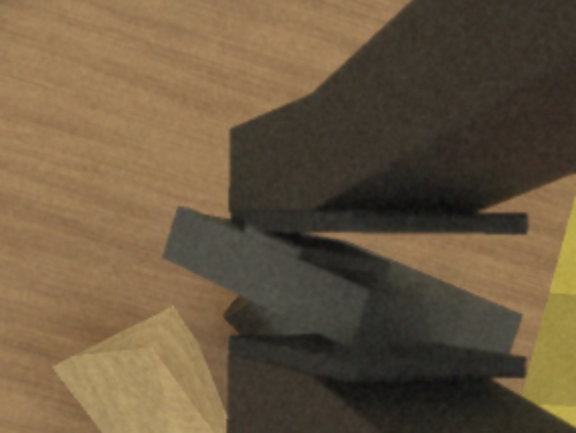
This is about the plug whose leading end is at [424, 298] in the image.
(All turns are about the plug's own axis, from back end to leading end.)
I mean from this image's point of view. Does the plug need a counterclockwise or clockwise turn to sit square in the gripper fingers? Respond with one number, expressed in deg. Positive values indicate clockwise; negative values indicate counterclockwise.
-17.1
